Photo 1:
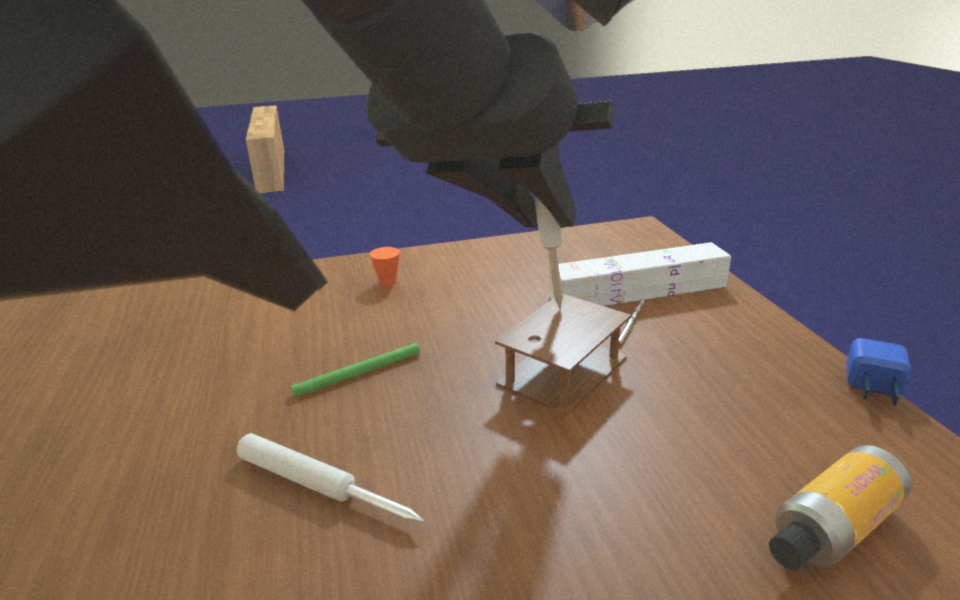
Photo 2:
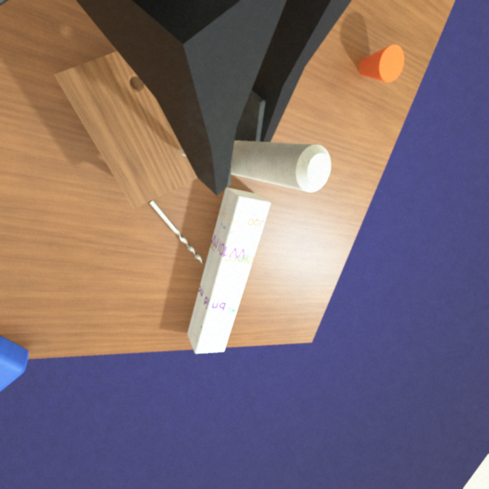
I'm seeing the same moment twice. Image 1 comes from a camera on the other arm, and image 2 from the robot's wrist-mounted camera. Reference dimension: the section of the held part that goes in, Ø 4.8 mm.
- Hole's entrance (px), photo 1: (534, 338)
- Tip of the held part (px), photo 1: (560, 309)
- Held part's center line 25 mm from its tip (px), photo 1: (554, 268)
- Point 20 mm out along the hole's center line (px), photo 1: (535, 305)
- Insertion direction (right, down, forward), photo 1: [0.03, 0.88, 0.48]
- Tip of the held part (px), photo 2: (179, 150)
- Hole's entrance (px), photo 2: (136, 83)
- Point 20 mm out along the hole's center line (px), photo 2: (141, 81)
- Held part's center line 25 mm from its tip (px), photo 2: (199, 152)
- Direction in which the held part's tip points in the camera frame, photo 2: [-0.52, -0.30, 0.80]
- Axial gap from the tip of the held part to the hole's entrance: 0.2 mm
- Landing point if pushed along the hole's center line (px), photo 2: (179, 150)
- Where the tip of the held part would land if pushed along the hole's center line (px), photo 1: (560, 309)
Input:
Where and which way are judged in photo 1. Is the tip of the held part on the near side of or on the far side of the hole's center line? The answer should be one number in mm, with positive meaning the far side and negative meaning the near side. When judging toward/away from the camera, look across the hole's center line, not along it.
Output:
31.7
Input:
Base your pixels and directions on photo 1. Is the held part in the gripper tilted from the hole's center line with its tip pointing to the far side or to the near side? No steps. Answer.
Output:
Near side
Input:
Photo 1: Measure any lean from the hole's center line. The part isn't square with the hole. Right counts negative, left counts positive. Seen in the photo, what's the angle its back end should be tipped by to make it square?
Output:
-8°
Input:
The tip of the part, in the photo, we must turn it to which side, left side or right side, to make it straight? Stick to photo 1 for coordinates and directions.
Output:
left
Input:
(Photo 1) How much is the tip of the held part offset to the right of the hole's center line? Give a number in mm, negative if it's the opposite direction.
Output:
13.3
